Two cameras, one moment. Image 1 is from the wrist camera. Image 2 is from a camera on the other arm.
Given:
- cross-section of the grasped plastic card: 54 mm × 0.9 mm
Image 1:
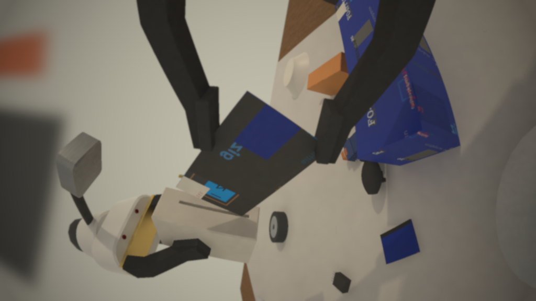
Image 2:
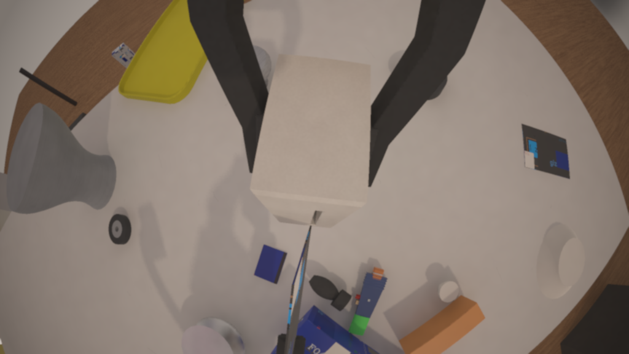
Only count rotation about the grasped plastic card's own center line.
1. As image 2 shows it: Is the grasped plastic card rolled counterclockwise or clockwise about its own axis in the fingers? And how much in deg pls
clockwise, 5°
